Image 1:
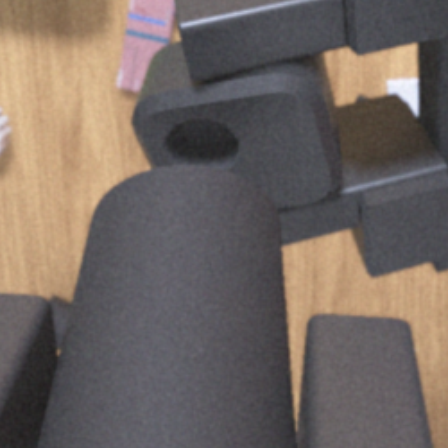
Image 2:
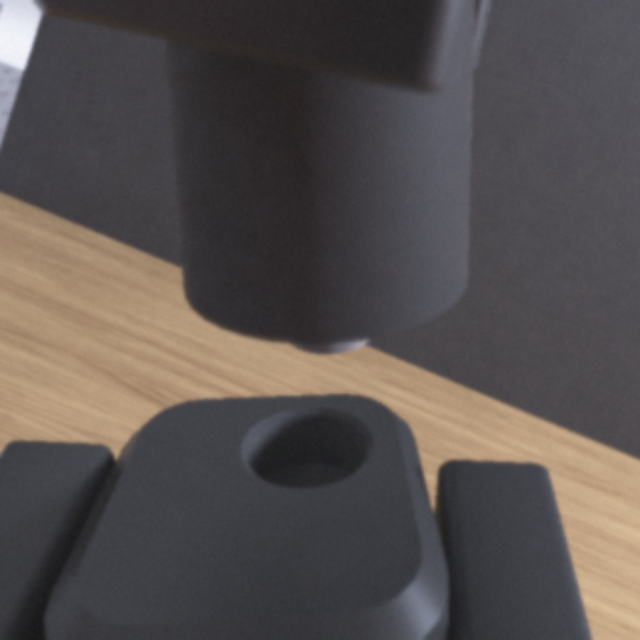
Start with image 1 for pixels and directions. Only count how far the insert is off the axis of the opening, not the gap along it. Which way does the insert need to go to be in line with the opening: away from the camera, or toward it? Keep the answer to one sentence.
It needs to go away from the camera.
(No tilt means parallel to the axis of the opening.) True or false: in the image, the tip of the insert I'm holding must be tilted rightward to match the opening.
True
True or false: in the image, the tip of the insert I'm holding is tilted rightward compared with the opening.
False
